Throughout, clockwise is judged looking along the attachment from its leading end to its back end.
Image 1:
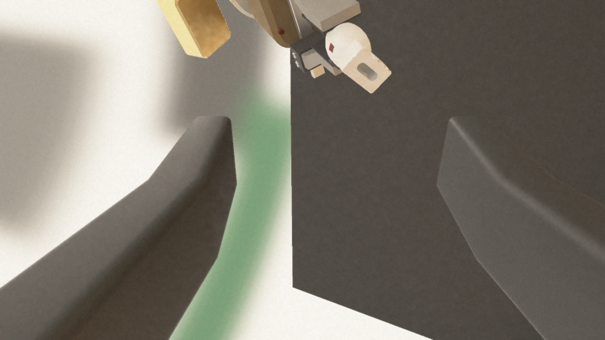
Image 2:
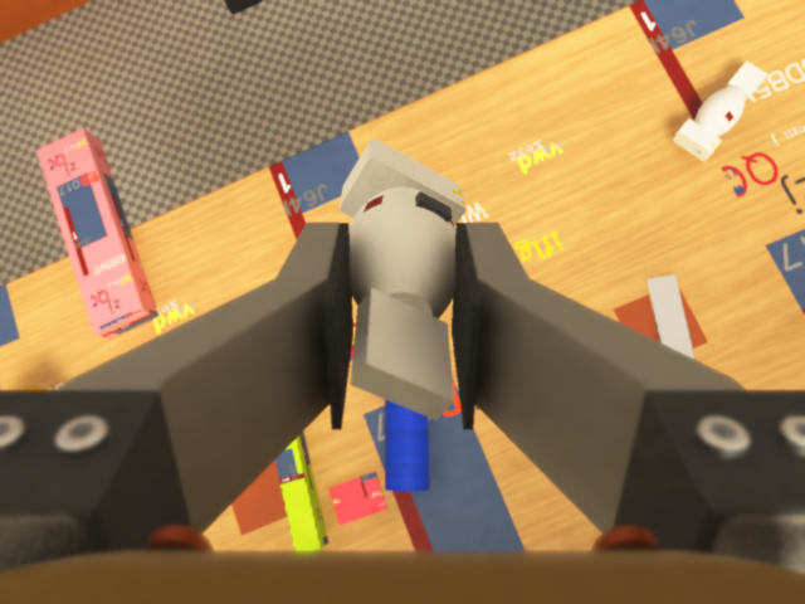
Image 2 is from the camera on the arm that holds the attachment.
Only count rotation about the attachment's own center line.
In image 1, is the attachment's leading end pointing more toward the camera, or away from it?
toward

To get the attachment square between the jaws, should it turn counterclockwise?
no
